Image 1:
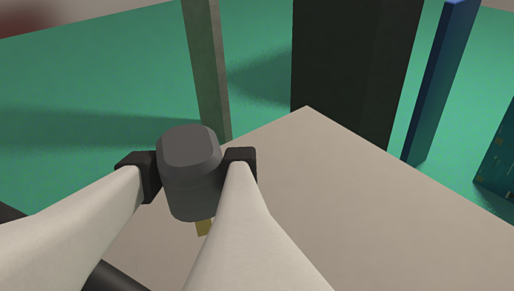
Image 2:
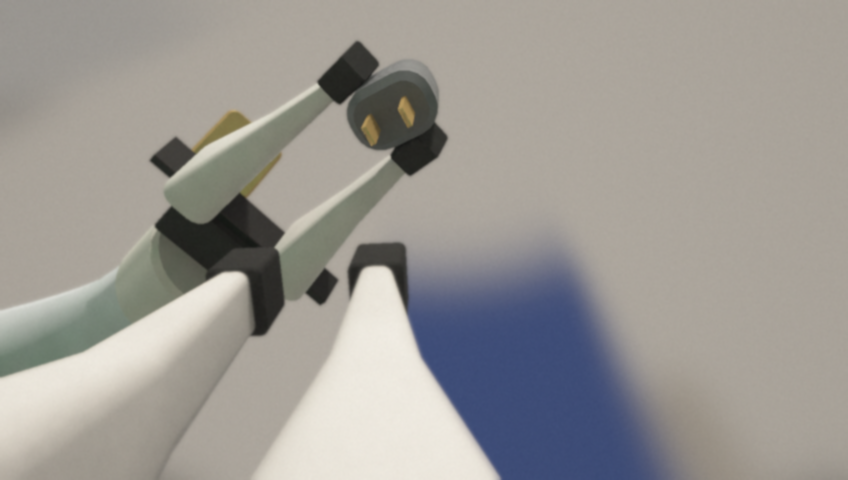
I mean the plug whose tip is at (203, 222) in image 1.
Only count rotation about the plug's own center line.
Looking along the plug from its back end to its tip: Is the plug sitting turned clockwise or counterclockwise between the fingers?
counterclockwise

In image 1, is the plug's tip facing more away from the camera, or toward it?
away
